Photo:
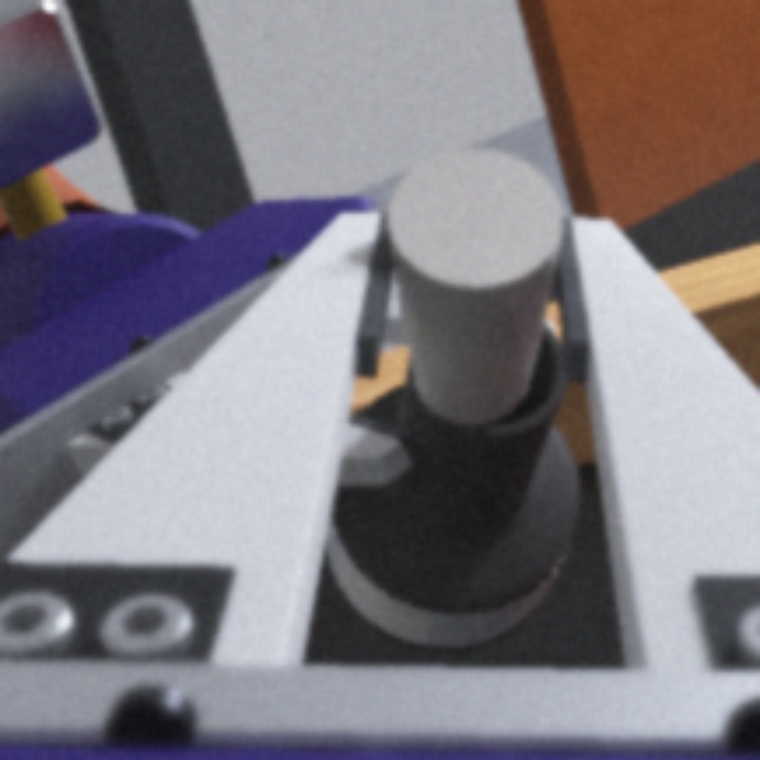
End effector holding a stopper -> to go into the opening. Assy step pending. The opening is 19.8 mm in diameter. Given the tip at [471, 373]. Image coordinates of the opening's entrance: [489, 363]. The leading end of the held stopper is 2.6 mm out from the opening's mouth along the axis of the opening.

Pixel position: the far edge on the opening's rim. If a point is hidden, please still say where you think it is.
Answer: [504, 308]
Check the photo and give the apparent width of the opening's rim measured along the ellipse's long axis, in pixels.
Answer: 138 px
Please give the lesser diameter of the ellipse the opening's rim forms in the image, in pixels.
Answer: 117 px
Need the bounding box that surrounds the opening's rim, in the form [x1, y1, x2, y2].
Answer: [421, 305, 557, 425]
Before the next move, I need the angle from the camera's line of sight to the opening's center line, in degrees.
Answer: 32°
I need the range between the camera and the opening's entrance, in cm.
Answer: 17.8 cm
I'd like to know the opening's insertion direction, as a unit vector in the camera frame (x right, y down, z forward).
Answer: [-0.15, 0.59, 0.79]
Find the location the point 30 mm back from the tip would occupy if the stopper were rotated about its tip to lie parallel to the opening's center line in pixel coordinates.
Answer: [503, 248]
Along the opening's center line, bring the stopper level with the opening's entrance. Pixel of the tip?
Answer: [469, 382]
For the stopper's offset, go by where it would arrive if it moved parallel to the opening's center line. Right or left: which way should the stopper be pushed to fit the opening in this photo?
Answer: It should be pushed to the right.
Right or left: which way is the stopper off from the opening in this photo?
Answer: It's off to the left.
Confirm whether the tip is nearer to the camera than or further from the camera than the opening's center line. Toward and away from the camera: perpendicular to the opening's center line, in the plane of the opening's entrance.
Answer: nearer
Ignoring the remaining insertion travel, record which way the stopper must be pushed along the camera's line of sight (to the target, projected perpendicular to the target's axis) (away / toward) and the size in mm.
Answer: Away, 3.9 mm
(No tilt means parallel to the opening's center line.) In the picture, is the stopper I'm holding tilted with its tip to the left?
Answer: No
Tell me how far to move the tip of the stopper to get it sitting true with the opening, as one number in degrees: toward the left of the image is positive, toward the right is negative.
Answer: 6°
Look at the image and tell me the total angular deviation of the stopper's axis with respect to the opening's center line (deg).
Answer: 7°
